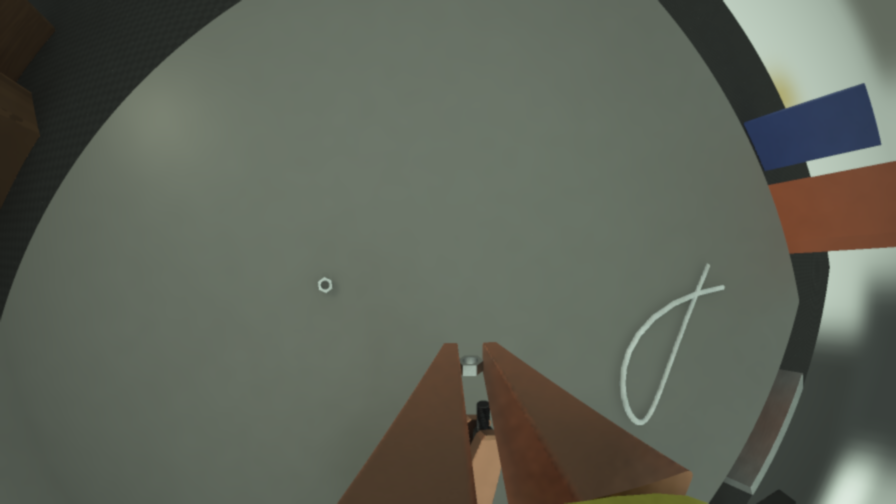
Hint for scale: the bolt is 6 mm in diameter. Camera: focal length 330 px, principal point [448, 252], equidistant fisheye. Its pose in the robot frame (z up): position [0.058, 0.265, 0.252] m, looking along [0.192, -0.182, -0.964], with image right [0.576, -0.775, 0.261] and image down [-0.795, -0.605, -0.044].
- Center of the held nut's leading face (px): [470, 370]
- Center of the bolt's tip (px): [483, 403]
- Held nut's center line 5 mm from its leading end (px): [470, 360]
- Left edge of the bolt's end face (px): [476, 403]
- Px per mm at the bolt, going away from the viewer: 1.3
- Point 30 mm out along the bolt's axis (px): [483, 342]
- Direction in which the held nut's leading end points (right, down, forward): [0.04, 0.99, 0.14]
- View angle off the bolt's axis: 56°
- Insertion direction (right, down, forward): [0.04, 0.99, 0.14]
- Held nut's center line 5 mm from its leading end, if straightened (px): [470, 360]
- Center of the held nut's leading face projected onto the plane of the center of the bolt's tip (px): [471, 399]
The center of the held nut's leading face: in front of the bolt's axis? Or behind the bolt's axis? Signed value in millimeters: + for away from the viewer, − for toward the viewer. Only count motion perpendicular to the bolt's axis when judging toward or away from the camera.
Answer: 3.3
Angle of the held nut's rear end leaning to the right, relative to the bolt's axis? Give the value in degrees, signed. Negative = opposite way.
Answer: 0
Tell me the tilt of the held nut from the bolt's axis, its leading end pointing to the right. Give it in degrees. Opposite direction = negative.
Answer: 0
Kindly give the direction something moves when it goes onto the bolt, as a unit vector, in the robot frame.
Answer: [-0.74, -0.66, -0.17]
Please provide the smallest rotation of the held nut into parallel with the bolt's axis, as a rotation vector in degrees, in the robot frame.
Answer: [0, 0, 0]
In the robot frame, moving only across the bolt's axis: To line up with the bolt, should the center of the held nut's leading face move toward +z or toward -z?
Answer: +z
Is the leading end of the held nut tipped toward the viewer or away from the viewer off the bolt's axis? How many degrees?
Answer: 0°
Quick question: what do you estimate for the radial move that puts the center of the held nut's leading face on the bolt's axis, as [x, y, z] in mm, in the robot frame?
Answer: [2.0, -3.4, 4.9]
